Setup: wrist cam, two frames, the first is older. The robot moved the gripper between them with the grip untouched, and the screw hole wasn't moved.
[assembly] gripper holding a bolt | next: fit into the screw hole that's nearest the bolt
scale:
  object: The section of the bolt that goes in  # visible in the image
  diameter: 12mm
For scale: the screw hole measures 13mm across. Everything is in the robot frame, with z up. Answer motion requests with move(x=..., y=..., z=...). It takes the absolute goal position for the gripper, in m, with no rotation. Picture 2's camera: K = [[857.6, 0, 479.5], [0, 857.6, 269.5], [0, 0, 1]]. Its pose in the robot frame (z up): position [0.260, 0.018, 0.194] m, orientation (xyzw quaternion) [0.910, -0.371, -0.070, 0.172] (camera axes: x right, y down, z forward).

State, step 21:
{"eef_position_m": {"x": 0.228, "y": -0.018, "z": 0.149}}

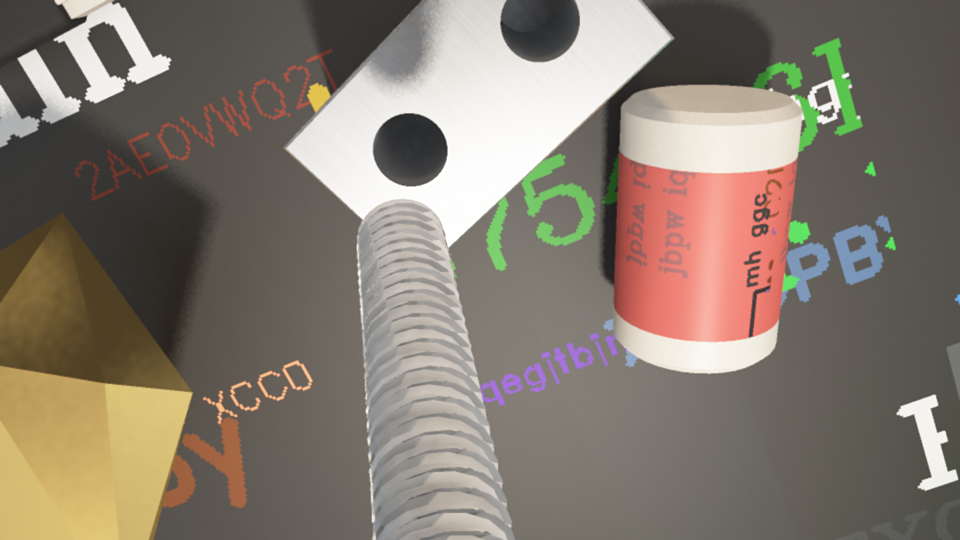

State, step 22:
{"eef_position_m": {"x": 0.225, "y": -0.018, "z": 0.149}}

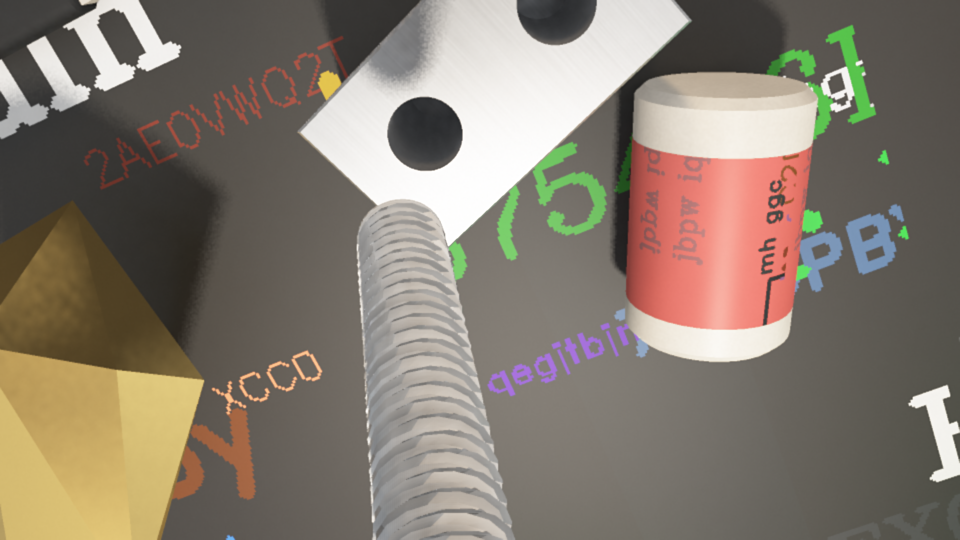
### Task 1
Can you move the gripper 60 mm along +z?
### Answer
move(x=0.225, y=-0.018, z=0.209)

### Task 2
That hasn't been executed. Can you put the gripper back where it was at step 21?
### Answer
move(x=0.228, y=-0.018, z=0.149)
